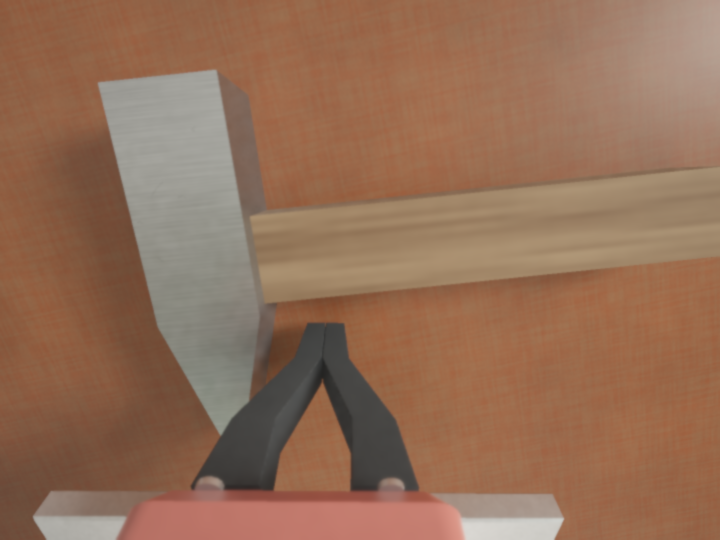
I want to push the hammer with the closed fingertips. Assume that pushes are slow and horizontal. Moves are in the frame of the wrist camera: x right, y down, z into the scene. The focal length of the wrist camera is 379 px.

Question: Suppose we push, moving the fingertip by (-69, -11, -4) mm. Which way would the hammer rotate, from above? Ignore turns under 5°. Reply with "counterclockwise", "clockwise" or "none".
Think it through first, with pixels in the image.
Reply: The push goes from (326, 335) to (131, 306).
In the image, it goes mostly left.
The center of mass is at (236, 247). Projected to the push's height, it's at (242, 243).
The push's line passes below the center of mass.
Pushing left, below the center of mass, turns it clockwise.
Answer: clockwise
